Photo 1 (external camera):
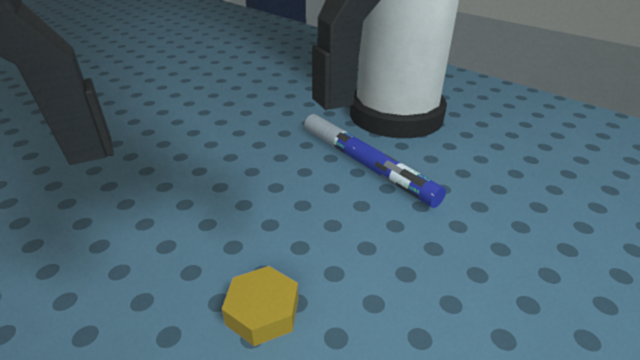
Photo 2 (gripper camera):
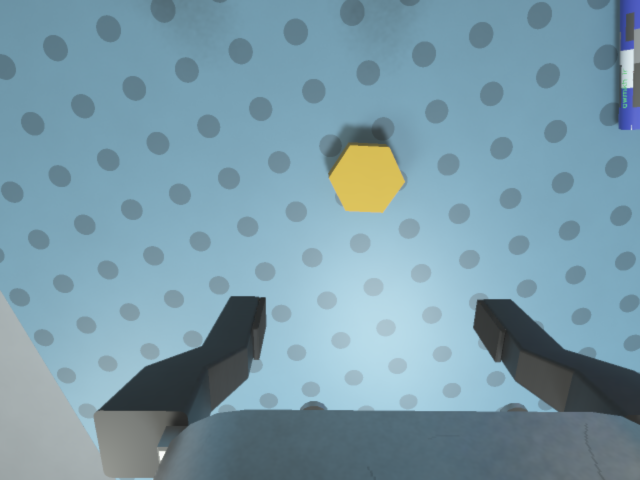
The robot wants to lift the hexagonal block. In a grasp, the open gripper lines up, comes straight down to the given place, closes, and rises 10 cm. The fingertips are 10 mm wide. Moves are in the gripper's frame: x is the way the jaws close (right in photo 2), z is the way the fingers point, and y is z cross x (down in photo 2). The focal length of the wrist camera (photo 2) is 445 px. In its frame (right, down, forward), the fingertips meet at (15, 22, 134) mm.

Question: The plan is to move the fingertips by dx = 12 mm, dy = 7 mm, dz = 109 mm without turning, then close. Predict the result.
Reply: The fingers miss it, and close on air.

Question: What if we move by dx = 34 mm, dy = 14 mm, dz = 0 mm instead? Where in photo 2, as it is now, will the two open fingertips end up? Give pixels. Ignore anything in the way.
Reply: (377, 351) and (577, 353)

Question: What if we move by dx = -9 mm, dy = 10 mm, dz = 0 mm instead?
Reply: (238, 339) and (441, 341)

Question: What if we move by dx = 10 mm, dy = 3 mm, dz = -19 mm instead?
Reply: (295, 358) and (533, 360)

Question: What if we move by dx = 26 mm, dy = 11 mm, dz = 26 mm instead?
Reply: (346, 305) and (517, 307)
